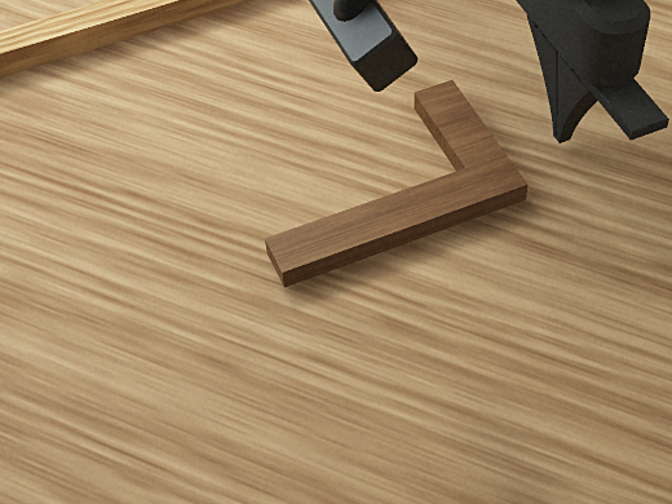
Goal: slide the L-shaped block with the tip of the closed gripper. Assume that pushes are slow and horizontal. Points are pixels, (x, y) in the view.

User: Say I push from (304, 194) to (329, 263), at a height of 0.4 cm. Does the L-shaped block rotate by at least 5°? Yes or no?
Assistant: Yes
